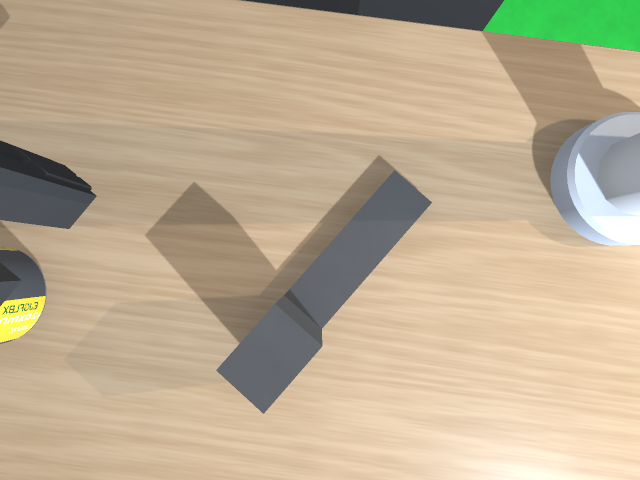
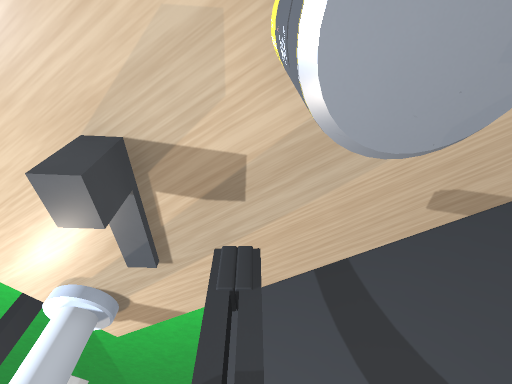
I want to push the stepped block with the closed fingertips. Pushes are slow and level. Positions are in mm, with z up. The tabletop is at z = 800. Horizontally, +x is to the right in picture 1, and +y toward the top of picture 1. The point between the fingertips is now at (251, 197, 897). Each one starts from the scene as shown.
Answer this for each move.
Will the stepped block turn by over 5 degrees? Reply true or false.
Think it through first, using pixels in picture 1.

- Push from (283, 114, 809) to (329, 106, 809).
Center of mass: (302, 314)
Path: (200, 343) to (268, 355)
Looking along the push, its line passes 32 mm right of the center of mass.
Pushing on the right turns it counterclockwise.
Answer: true

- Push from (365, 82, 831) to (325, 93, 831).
Center of mass: (302, 314)
Path: (322, 405) to (257, 386)
Looking along the push, its line passes 47 mm left of the center of mass.
Pushing on the left turns it clockwise.
Answer: true

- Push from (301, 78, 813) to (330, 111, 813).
Center of mass: (302, 314)
Path: (224, 400) to (269, 349)
The line of the push goes through the center of mass.
That leaves almost no lever to turn it.
Answer: false
